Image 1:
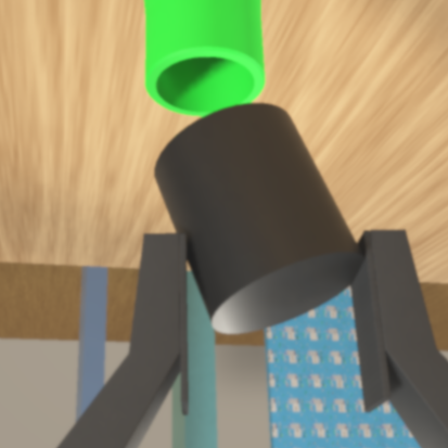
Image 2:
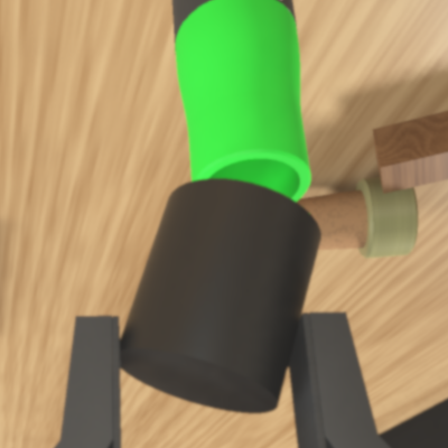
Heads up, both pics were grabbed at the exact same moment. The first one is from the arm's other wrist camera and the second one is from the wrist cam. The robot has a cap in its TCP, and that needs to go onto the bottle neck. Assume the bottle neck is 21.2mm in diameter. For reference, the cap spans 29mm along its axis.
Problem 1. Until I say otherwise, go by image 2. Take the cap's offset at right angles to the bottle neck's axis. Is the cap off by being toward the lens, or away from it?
Toward the lens, 5.6 mm.
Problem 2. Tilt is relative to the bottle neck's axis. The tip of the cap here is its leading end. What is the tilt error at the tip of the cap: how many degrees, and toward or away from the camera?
2° toward the camera
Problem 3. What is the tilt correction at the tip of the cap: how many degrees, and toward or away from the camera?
2° away from the camera
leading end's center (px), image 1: (223, 151)
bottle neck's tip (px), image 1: (205, 86)
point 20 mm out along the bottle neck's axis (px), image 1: (207, 189)
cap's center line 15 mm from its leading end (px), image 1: (255, 222)
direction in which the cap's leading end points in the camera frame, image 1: [-0.33, -0.84, 0.43]
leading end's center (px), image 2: (242, 222)
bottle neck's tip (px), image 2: (251, 188)
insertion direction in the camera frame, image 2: [-0.01, -0.91, 0.41]
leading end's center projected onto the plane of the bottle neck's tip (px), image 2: (237, 171)
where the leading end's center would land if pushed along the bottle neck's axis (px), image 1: (221, 101)
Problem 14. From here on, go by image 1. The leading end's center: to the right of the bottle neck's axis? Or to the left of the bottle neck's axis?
right
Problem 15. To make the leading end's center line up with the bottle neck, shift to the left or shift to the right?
left
